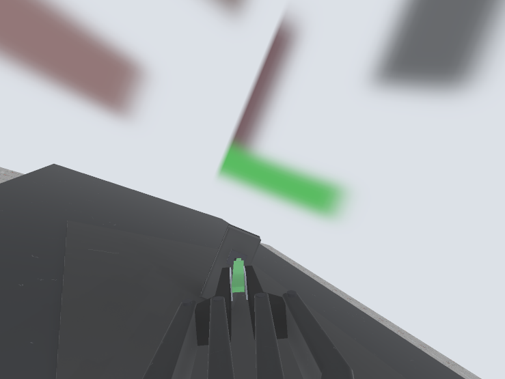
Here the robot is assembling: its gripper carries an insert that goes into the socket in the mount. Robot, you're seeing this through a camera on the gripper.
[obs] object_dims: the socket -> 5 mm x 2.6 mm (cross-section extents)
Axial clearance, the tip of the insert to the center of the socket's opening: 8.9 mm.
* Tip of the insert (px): [238, 259]
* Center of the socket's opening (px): [236, 259]
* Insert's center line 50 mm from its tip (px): [238, 280]
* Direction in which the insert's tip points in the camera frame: [0.02, -0.03, 1.00]
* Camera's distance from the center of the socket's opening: 22.4 cm
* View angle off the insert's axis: 17°
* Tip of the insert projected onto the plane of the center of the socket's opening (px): [238, 256]
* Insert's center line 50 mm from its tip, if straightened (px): [241, 279]
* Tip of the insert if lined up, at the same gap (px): [236, 262]
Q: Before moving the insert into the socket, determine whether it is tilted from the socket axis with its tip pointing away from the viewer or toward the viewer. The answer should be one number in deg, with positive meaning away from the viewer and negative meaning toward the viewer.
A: 0
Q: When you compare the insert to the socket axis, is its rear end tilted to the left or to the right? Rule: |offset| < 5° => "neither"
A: neither
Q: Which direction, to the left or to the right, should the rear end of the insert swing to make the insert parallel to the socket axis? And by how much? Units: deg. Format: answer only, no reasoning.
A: Right, 2°
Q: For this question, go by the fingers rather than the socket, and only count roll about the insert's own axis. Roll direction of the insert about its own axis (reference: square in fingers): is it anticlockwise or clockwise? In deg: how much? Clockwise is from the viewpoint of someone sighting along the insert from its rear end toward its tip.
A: Can't tell exactly from this view: probably between 30° clockwise and 22° anticlockwise. I'd look again from closer, or from another side.
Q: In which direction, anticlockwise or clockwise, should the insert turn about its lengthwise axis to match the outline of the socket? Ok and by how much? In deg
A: Unclear from this view: probably between 72° clockwise and 20° clockwise. I'd look again from closer, or from another side.
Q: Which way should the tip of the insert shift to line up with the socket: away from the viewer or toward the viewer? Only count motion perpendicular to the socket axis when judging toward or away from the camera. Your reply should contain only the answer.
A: Away
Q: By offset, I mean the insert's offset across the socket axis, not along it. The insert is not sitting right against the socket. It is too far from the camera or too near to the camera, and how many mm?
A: Too near to the camera, by 3.1 mm.
